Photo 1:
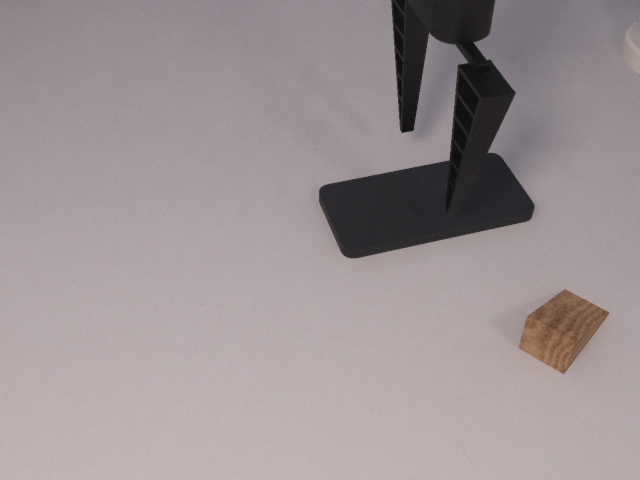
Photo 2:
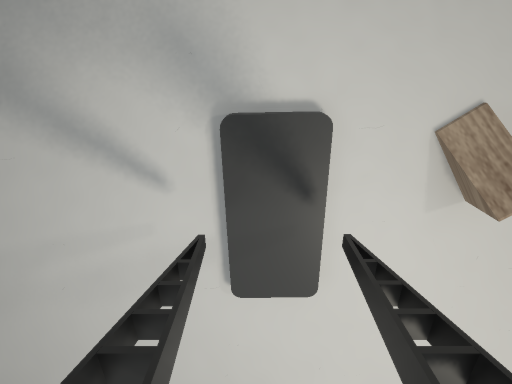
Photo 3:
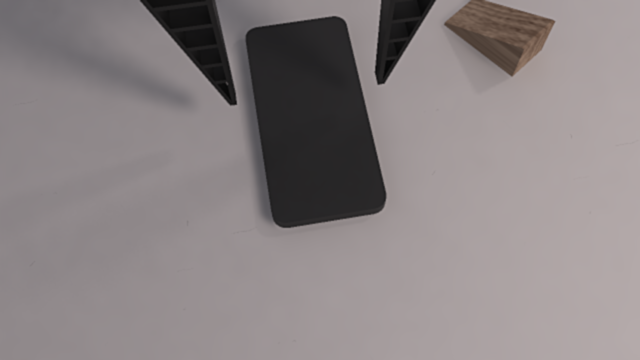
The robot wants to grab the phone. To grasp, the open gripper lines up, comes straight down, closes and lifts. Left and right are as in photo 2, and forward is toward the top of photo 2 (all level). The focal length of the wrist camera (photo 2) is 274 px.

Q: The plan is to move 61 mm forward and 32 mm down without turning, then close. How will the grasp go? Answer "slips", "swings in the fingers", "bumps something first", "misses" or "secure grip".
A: secure grip

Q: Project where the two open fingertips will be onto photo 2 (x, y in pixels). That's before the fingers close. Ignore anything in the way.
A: [207, 139] and [341, 138]

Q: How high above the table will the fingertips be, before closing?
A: 6 mm

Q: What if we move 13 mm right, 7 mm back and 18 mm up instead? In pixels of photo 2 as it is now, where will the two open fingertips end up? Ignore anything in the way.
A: [222, 266] and [371, 265]

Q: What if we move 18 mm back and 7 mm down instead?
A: [209, 256] and [336, 255]
